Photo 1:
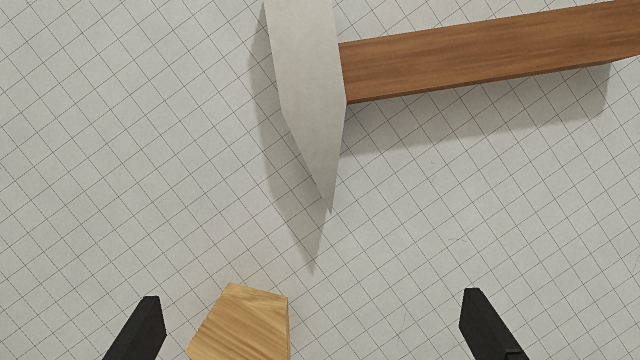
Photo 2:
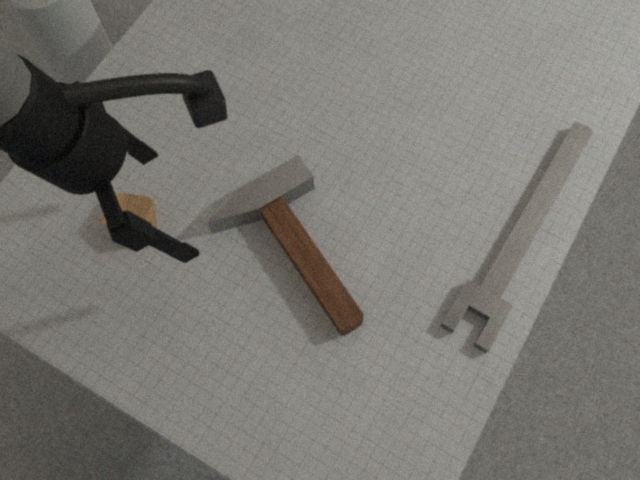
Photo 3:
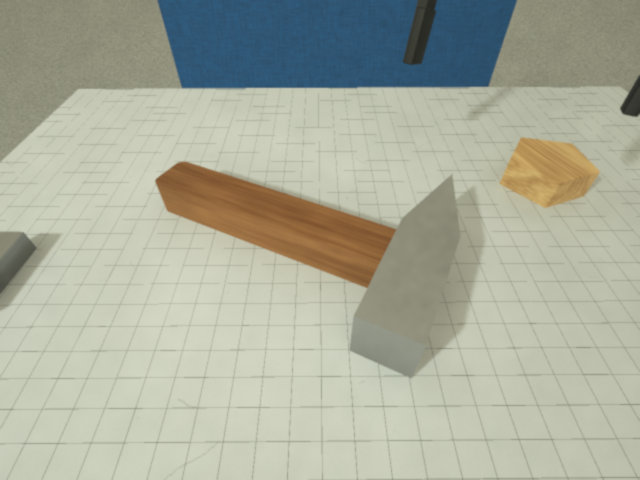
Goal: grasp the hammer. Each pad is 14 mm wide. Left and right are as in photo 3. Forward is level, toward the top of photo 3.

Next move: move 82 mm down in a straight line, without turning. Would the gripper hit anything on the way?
Yes.
